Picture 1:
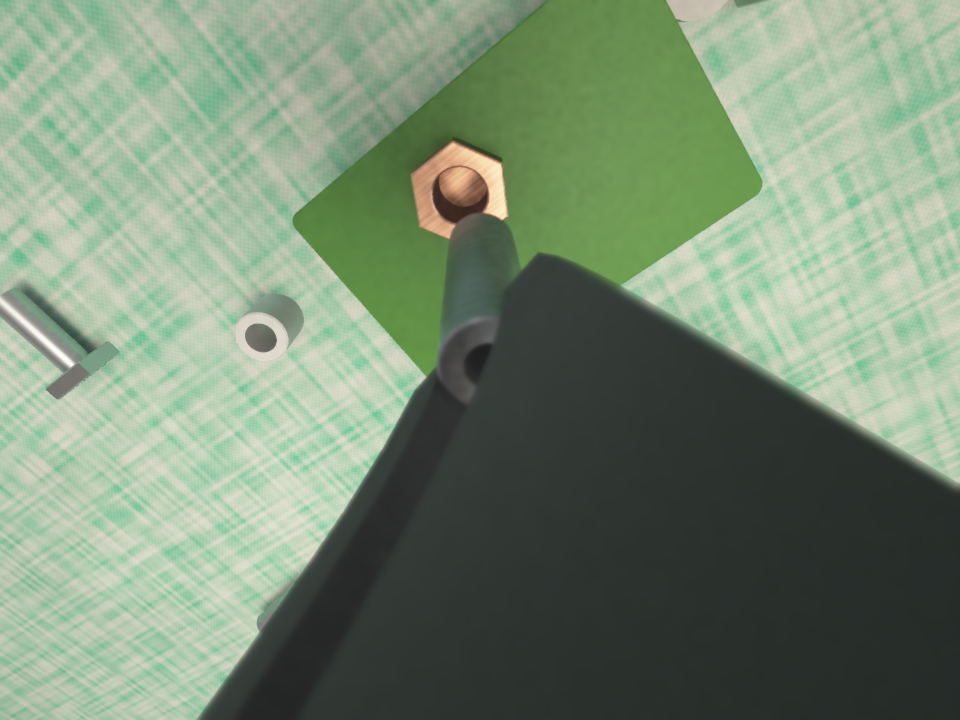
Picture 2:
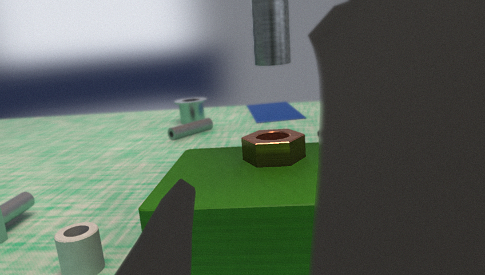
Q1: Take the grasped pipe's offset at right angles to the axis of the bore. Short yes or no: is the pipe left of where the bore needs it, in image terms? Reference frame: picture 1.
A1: No

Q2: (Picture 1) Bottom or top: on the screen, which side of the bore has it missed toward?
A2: bottom

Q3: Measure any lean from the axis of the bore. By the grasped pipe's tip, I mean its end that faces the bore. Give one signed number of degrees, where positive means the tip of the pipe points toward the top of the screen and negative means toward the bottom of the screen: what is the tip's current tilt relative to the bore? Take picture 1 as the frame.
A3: 2

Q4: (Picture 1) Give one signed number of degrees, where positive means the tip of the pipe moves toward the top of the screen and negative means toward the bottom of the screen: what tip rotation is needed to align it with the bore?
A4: -2

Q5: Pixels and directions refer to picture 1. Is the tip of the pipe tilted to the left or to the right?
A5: The tip is tilted to the left.

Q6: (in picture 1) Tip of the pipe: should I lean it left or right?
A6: Right.
